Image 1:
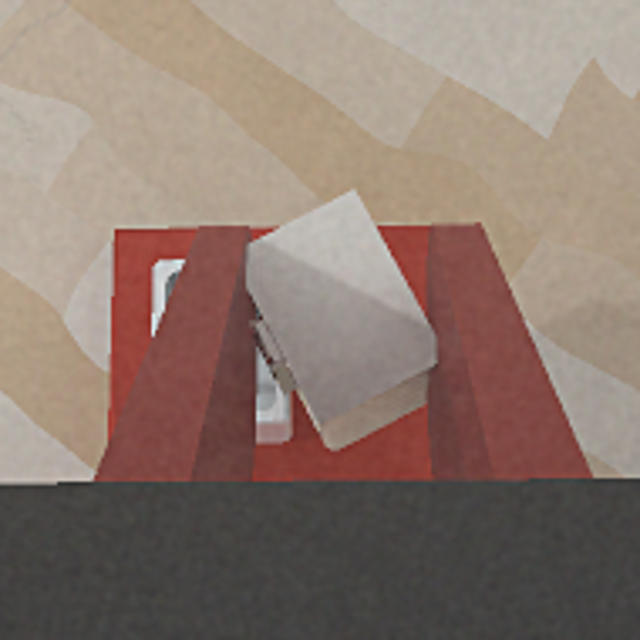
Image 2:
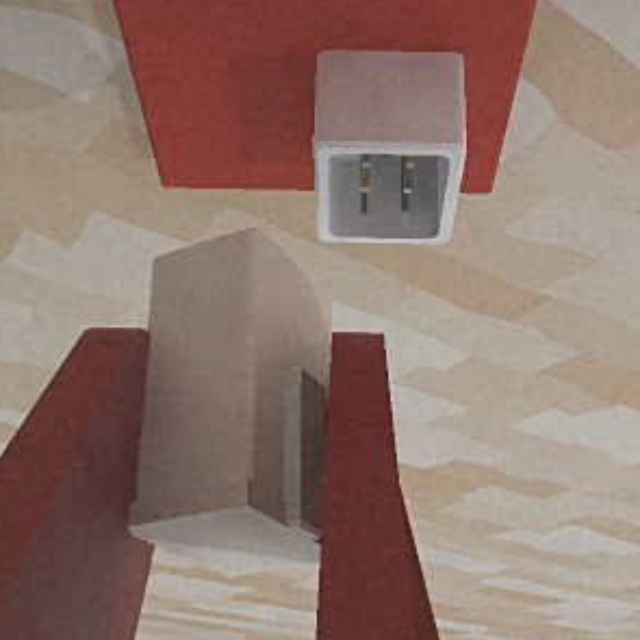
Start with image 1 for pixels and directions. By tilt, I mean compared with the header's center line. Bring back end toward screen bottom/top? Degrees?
Toward screen top, 2.1°

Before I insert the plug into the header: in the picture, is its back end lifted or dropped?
Dropped

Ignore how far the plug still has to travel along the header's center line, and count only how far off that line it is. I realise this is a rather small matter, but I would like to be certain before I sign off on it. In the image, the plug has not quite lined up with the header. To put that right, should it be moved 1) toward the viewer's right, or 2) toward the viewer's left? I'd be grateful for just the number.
2

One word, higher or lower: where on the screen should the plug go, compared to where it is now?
higher

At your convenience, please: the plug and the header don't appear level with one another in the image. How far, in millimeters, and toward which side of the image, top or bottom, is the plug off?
Toward the bottom, 4.8 mm

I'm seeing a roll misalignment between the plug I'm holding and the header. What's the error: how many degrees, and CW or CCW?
27.2° CCW

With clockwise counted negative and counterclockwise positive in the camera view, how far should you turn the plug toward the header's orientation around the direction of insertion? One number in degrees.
-27.2°

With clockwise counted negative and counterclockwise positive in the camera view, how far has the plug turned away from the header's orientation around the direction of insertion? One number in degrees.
+27.2°

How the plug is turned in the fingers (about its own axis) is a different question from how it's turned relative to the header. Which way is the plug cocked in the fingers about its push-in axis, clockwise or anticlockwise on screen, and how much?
anticlockwise, 27.2°

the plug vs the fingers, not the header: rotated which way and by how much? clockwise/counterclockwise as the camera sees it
counterclockwise, 27.2°

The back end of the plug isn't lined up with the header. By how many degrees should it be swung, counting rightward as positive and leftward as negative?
+1.8°
